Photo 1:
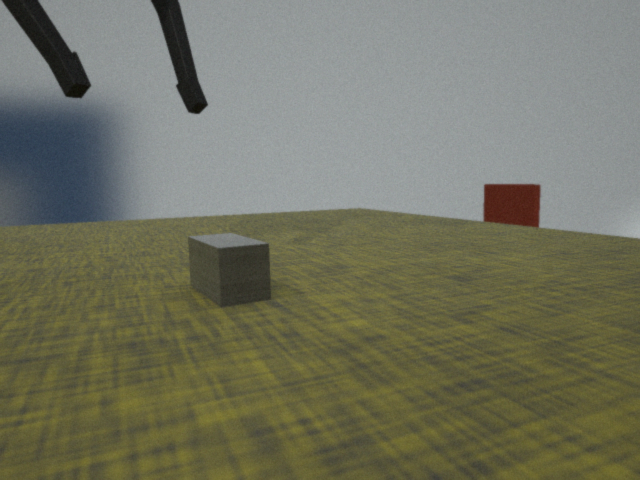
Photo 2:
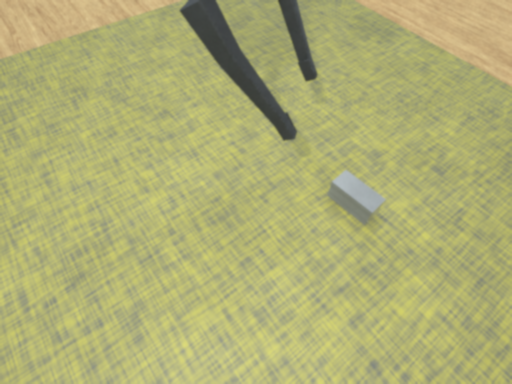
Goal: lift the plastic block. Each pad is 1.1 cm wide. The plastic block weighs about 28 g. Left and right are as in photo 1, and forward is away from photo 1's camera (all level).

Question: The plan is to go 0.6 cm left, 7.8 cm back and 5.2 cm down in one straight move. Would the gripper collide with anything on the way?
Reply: No
